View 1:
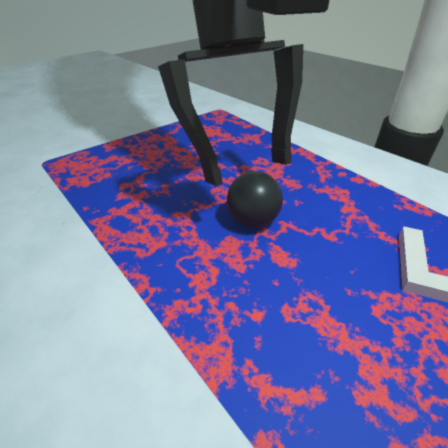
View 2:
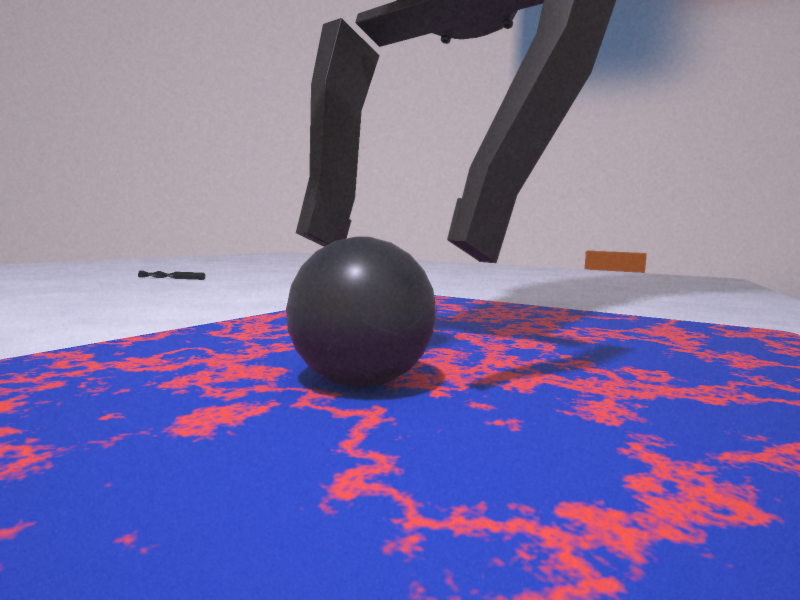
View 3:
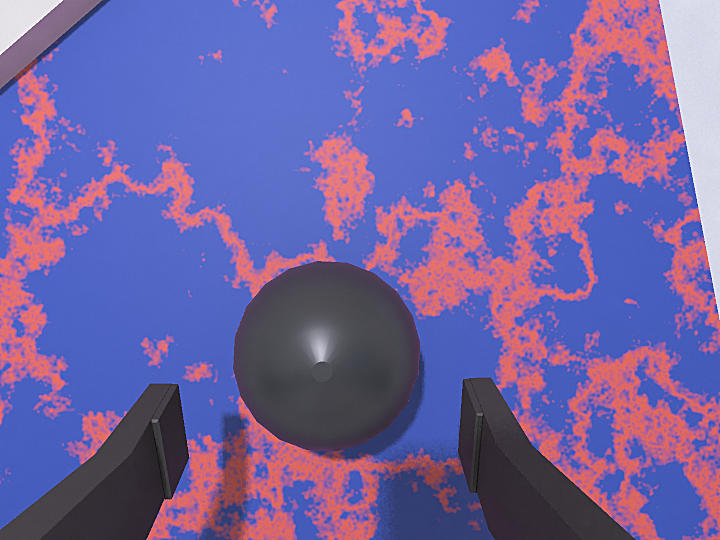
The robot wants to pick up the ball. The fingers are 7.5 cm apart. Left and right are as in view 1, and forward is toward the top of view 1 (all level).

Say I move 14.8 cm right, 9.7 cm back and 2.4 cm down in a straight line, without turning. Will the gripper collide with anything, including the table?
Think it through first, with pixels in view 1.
Path of the gripper's tip: [249, 172] to [427, 258]
Height above the table: 5.5 cm to 3.1 cm
After 3.1 cm, a finger hits the ball at [237, 192].
Answer: Yes.
